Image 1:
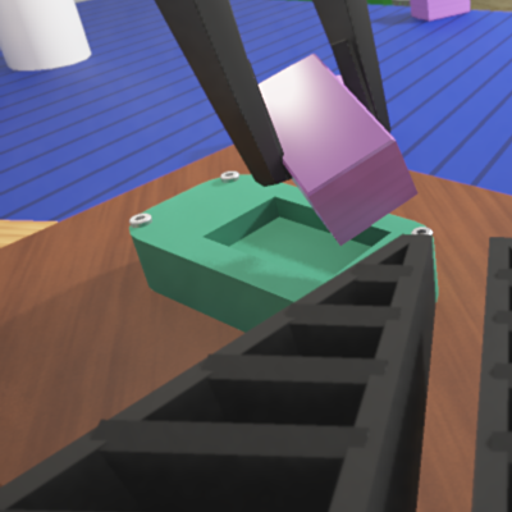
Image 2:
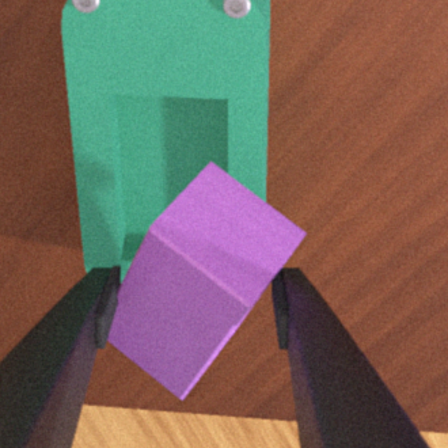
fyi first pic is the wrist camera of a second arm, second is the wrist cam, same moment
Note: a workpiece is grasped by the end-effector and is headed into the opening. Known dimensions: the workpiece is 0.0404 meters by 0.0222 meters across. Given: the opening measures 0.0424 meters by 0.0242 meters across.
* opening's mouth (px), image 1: (296, 234)
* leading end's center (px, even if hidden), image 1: (341, 172)
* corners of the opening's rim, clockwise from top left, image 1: (201, 236), (274, 196), (391, 232), (324, 282)
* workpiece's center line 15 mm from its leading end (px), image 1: (320, 134)
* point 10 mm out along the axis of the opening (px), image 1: (289, 200)
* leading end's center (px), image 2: (224, 251)
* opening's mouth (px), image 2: (171, 184)
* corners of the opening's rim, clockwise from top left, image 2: (108, 94), (228, 99), (228, 267), (120, 260)
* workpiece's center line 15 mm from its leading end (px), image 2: (184, 299)
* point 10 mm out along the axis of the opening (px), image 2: (164, 212)
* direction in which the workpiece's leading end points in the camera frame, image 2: [0.53, -0.54, 0.66]
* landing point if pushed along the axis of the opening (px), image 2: (230, 212)
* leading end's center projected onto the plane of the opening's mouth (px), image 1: (348, 217)
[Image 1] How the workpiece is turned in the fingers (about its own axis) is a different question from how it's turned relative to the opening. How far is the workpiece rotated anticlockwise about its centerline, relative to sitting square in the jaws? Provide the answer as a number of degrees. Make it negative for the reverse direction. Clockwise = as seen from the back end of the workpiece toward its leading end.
-22
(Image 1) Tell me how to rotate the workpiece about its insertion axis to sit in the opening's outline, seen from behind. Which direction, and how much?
Counterclockwise, 25 degrees
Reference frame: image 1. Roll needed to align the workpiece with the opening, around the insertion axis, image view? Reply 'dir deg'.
ccw 25
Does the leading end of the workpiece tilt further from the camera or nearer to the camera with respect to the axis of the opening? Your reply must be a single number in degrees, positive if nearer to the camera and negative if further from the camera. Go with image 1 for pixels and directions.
-22
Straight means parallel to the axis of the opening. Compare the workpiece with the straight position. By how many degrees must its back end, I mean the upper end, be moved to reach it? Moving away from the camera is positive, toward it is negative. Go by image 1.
+22°
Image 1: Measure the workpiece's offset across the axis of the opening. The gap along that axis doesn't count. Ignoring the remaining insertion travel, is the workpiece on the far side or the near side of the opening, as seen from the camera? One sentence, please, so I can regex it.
It is on the far side.
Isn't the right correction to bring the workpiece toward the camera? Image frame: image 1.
Yes
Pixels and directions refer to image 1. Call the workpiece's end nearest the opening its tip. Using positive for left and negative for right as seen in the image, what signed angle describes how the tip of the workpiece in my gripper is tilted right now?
-14°
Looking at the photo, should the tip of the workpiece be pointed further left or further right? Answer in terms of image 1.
It should be pointed further left.
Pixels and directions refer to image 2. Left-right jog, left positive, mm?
13.6 mm
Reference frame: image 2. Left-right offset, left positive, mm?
-13.6 mm
